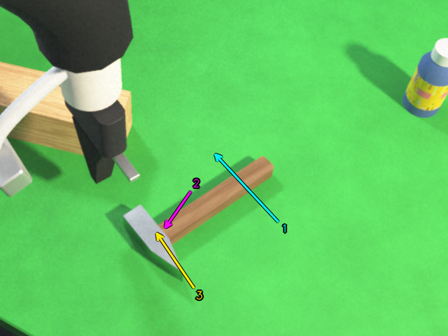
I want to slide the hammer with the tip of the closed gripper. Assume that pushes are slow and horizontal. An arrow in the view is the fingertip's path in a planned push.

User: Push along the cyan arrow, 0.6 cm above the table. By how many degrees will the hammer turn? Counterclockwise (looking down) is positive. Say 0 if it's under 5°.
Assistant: 31
